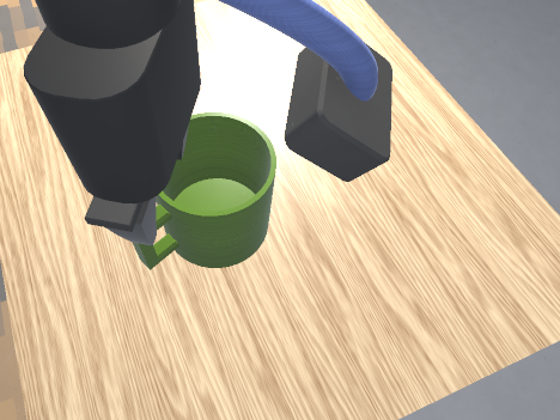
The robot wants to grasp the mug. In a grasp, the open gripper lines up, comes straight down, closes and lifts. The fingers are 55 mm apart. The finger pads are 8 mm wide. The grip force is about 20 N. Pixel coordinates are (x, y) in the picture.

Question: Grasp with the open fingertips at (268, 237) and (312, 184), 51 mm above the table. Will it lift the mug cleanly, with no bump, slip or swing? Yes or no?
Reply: No
